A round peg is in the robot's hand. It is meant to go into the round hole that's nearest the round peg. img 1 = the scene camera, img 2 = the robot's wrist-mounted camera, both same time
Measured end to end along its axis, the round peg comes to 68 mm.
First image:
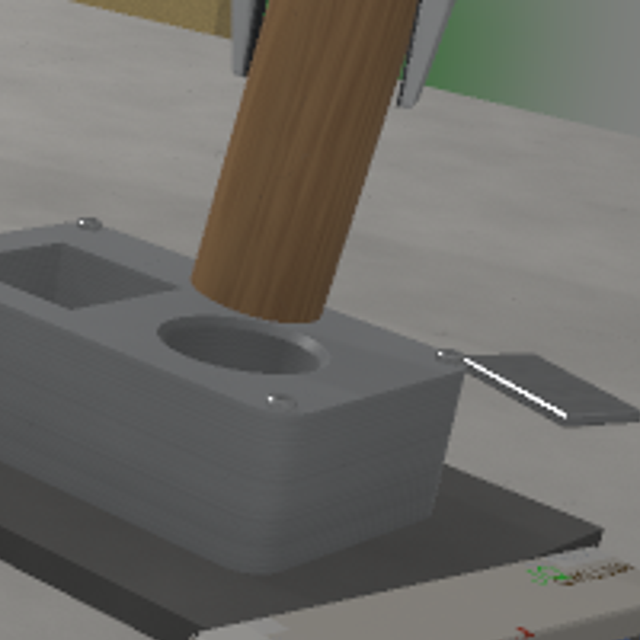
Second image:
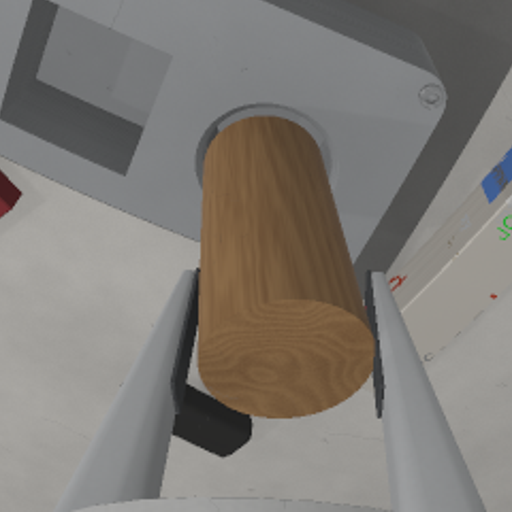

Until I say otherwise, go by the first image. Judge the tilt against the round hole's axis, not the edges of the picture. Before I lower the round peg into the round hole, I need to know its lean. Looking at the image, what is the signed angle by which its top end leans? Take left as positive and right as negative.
-7°
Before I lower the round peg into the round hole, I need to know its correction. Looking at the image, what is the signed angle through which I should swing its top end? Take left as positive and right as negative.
7°
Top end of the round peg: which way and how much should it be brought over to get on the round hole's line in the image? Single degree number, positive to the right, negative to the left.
-7°
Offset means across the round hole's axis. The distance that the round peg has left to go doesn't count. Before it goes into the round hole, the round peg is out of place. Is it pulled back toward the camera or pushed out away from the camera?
Pushed out
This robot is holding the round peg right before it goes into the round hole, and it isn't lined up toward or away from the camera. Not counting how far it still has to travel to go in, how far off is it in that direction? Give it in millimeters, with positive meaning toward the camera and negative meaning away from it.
-5.2 mm
